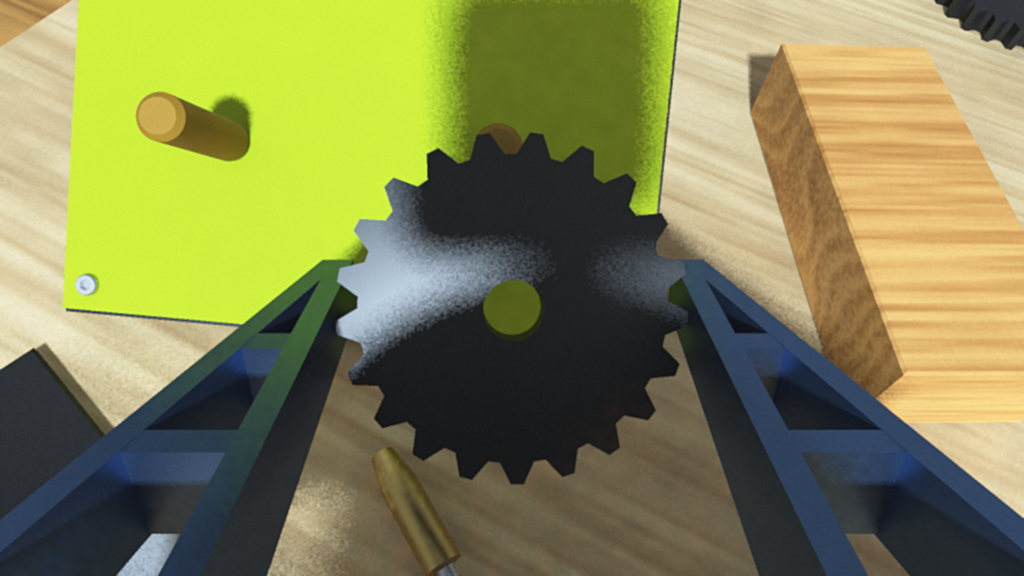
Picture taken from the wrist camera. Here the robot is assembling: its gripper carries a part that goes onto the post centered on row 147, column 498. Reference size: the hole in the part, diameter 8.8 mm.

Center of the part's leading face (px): (512, 306)
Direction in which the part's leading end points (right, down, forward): [-0.04, -0.05, 1.00]
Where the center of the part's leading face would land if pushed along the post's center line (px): (512, 299)
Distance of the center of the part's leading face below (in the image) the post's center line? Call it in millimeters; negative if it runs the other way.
+25.9
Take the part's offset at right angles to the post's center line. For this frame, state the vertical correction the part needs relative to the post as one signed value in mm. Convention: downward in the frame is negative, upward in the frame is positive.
+25.9 mm
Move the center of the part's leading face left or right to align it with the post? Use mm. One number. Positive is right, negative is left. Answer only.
-2.4
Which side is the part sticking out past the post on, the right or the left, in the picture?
right
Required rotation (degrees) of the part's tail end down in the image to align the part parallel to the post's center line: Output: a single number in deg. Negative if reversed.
+1
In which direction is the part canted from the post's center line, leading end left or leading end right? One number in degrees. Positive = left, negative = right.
+2
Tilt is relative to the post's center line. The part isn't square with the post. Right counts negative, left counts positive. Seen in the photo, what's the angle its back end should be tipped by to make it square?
2°
